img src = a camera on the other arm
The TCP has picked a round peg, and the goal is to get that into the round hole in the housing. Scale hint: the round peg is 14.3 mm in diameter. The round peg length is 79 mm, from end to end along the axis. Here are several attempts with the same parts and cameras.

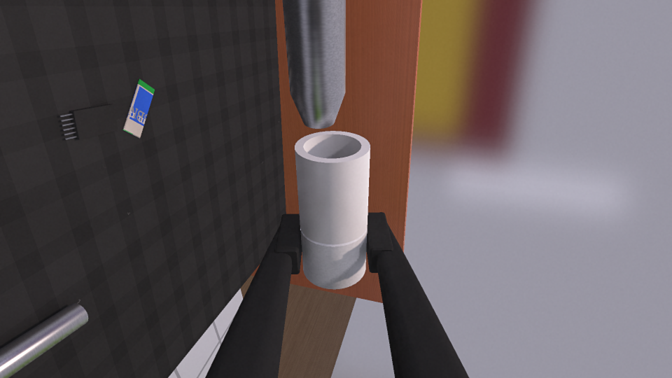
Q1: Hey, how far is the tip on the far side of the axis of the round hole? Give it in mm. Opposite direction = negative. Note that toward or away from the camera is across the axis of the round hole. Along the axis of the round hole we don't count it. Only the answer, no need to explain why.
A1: 0.0

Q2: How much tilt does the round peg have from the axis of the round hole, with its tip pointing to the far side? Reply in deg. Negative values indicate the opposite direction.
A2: 5.3
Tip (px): [319, 121]
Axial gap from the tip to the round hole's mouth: 7.3 mm

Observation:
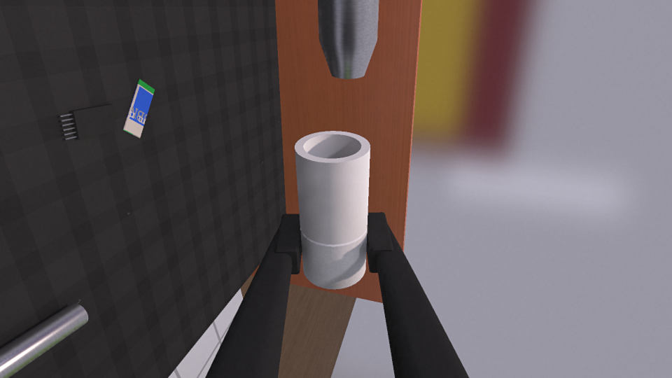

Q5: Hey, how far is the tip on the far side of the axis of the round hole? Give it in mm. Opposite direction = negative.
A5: 0.3

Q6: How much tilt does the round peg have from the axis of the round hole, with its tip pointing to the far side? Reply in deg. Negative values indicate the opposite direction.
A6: 0.0
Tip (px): [347, 74]
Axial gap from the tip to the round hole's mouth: 19.8 mm

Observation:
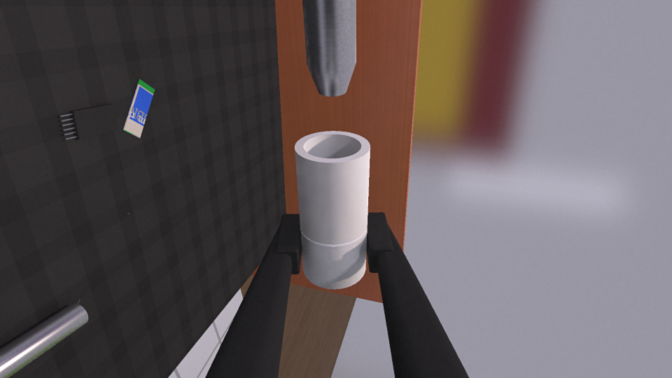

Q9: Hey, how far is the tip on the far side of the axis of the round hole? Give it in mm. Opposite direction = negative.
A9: 15.5

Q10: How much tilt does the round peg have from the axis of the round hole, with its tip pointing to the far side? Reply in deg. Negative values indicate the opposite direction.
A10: 3.8
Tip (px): [332, 91]
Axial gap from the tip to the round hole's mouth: 10.8 mm

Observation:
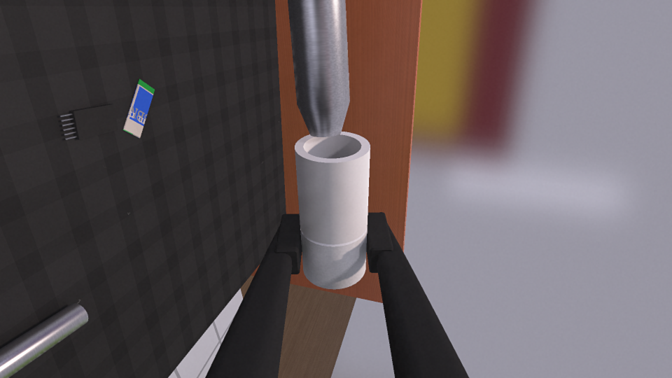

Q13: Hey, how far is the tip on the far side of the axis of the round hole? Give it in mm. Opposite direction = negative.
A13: 0.2

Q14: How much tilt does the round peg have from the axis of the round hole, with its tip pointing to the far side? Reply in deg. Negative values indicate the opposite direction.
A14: -11.0
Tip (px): [325, 133]
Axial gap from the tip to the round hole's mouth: 3.6 mm

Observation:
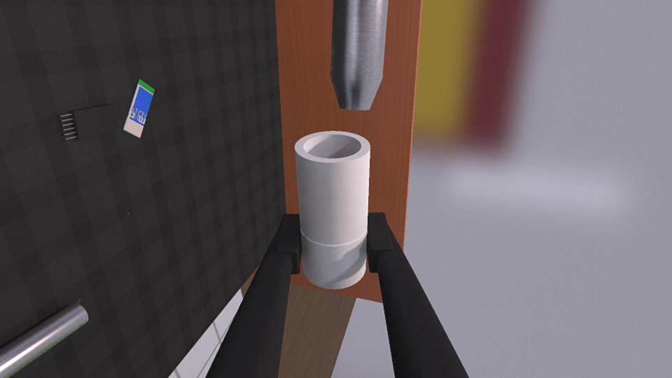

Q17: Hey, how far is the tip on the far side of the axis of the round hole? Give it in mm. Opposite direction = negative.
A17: 5.4

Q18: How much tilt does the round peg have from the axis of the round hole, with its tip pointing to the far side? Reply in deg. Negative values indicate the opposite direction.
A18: -13.1
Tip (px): [354, 108]
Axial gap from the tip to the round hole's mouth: 8.9 mm

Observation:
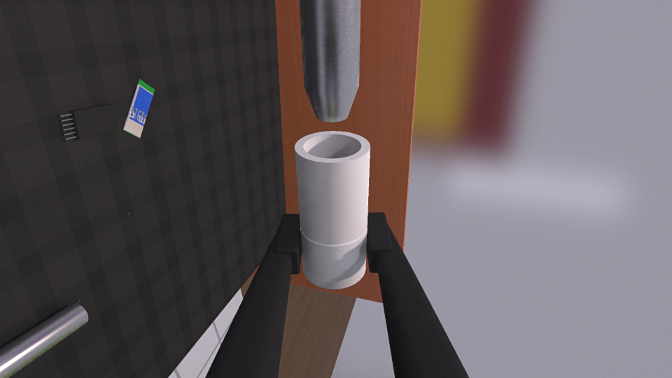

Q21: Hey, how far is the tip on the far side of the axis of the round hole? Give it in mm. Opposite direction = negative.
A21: 0.0

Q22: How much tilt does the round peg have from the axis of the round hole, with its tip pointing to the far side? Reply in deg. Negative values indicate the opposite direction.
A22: 0.0
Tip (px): [332, 116]
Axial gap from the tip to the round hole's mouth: 8.7 mm

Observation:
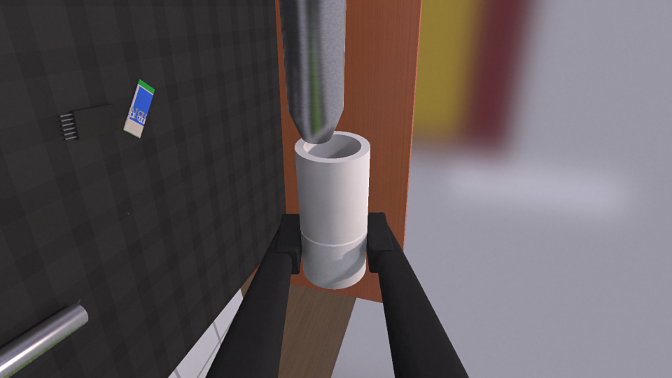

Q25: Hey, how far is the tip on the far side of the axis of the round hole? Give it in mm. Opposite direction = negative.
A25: -1.3

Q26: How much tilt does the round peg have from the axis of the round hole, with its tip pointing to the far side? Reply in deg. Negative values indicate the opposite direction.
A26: 11.3
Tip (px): [316, 135]
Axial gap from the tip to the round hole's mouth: 3.9 mm

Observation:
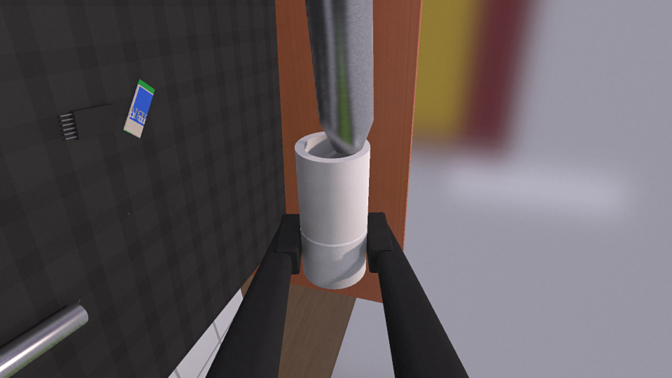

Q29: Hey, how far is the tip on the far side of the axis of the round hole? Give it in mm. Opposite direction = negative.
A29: -2.0

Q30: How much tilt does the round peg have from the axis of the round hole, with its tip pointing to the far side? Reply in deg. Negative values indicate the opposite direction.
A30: 10.9
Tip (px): [348, 145]
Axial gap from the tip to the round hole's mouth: 1.0 mm
